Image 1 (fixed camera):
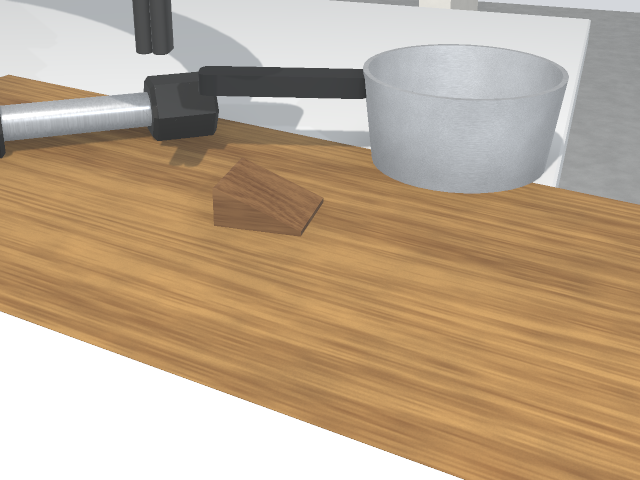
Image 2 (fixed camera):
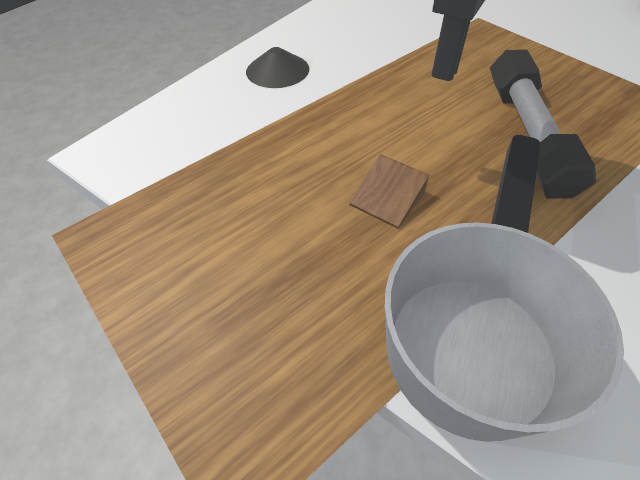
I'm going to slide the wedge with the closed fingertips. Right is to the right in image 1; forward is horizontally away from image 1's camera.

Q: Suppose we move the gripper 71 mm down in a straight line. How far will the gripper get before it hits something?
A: All the way
